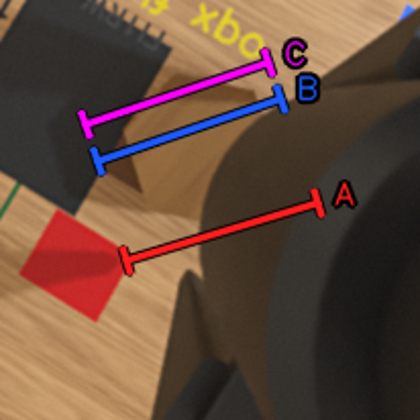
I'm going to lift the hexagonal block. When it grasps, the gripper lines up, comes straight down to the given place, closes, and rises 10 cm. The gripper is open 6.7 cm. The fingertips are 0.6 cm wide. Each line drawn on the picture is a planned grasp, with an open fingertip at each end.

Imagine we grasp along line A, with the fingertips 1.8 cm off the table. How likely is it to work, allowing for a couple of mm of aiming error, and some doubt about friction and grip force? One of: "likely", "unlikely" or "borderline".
unlikely
